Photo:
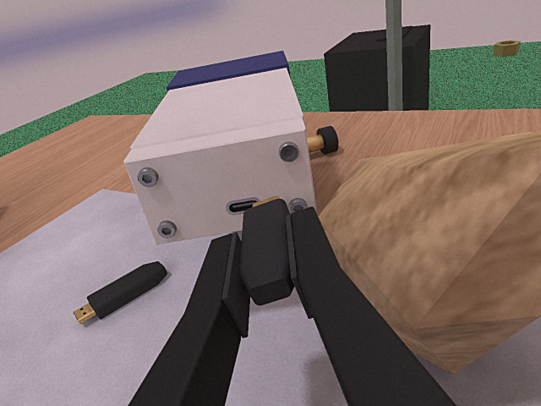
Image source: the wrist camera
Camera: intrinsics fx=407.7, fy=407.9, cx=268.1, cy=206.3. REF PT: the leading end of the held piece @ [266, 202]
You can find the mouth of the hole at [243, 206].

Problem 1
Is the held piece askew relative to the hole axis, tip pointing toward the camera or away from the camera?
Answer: Away

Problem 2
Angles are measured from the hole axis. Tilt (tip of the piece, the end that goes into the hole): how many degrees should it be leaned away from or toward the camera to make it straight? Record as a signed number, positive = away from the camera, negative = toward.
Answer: -4°

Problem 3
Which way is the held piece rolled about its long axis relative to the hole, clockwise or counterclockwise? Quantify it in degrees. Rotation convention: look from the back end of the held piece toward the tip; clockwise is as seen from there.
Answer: 10° counterclockwise

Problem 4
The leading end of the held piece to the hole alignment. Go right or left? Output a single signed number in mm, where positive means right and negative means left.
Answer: -6.6

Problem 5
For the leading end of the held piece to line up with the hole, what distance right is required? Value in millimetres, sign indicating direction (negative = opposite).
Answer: -6.6

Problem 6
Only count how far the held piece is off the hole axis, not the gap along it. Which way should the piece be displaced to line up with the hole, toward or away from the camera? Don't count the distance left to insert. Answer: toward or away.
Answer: away
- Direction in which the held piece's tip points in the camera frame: [-0.02, -0.45, 0.90]
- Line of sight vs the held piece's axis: 26°
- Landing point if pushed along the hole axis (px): [265, 192]
